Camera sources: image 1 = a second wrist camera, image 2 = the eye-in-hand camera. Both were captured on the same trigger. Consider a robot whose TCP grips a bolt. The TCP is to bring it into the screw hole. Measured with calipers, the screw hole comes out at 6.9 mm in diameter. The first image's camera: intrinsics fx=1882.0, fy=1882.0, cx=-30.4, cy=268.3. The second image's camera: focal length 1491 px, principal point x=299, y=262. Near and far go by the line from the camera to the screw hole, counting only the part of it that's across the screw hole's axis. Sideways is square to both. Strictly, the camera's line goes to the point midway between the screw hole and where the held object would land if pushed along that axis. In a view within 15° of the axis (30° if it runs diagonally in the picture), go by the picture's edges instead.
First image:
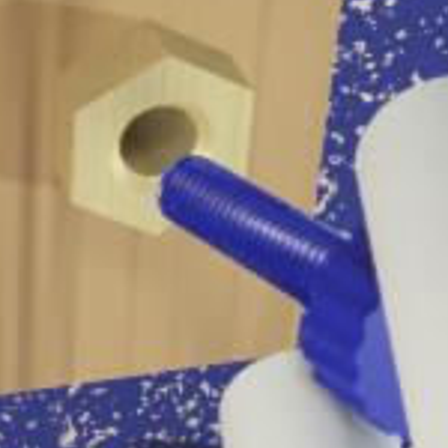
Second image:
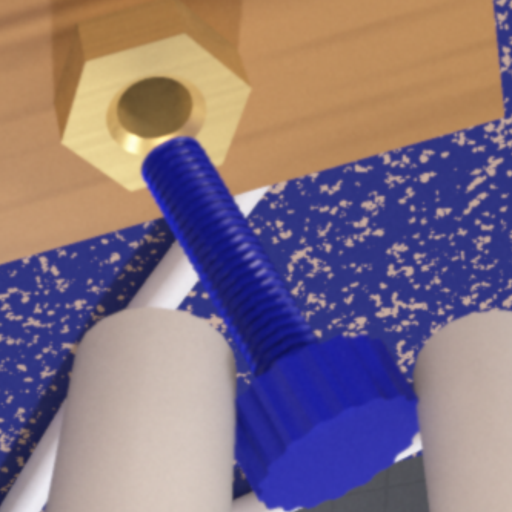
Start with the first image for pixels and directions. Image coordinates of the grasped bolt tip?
x=186, y=188
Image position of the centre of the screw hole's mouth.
x=162, y=148
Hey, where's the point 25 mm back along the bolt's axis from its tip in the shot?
x=379, y=303
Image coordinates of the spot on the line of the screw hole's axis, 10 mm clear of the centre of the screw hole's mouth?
x=200, y=215
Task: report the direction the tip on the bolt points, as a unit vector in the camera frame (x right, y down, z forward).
[-0.44, -0.35, 0.83]
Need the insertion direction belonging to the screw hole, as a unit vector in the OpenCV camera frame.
[-0.22, -0.58, 0.79]
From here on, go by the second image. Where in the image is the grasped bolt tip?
x=170, y=159
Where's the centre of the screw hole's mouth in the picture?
x=156, y=115
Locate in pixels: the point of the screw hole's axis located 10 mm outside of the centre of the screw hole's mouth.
x=175, y=185
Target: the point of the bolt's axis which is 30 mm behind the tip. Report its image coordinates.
x=331, y=435
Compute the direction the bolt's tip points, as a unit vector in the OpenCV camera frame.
[-0.45, -0.74, 0.50]
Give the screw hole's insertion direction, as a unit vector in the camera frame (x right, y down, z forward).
[-0.23, -0.66, 0.71]
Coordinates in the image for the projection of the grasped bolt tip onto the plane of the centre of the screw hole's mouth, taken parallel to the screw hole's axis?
x=158, y=115
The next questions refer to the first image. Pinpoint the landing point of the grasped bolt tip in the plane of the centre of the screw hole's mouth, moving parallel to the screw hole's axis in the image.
x=163, y=146
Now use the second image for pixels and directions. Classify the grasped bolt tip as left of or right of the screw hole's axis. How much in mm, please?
0 mm
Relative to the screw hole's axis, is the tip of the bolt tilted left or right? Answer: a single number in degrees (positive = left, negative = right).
12
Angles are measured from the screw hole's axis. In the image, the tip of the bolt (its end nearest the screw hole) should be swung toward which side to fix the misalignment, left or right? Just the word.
right
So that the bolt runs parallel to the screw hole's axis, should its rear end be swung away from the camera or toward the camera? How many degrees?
toward, 14°
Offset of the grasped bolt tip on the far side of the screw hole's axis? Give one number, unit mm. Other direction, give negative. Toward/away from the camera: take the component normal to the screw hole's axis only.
0
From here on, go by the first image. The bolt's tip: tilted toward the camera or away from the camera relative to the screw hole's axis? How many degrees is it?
away, 4°
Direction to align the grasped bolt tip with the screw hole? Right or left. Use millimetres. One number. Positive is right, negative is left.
0
